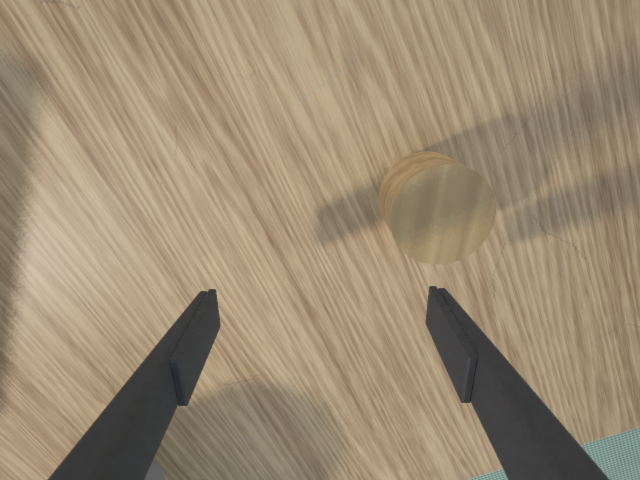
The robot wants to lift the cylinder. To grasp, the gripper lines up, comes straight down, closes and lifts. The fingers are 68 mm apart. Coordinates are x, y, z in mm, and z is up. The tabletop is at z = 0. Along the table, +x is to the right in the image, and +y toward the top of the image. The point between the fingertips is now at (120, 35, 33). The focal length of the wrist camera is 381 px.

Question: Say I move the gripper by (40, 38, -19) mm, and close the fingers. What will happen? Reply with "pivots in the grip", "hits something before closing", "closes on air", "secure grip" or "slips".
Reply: secure grip

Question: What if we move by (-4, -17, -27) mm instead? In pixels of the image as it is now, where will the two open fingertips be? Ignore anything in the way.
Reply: (229, 308) and (396, 306)

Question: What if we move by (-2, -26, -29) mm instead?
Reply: (237, 324) and (397, 322)

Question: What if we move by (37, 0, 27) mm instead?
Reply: (335, 362) and (597, 359)

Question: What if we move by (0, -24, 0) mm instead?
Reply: (225, 366) and (419, 364)

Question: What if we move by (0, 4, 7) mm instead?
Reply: (212, 309) and (433, 306)

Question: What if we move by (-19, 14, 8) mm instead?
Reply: (141, 282) and (372, 279)

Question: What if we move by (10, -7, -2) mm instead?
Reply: (252, 320) and (452, 317)

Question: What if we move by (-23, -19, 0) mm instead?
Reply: (156, 355) and (353, 353)
